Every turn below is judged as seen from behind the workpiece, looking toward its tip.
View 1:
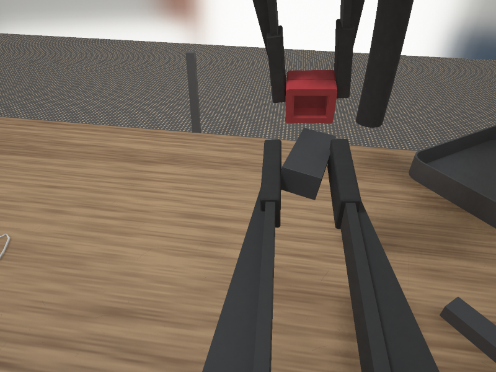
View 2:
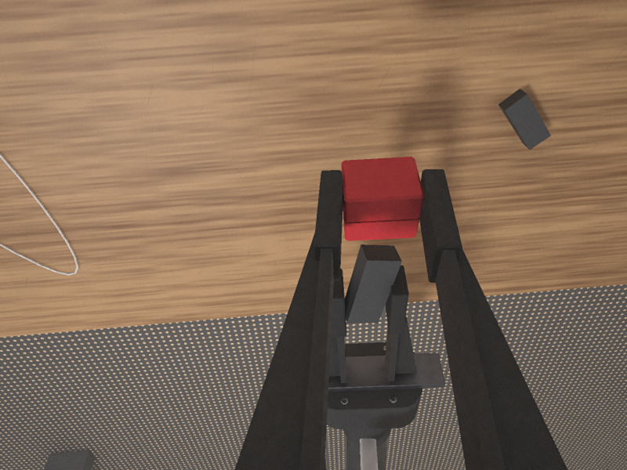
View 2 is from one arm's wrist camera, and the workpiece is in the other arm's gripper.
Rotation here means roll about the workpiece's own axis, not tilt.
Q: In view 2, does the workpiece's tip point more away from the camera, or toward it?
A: toward
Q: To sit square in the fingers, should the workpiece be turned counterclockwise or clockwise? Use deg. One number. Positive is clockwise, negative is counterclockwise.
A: -10
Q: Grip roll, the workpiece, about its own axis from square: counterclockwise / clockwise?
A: clockwise
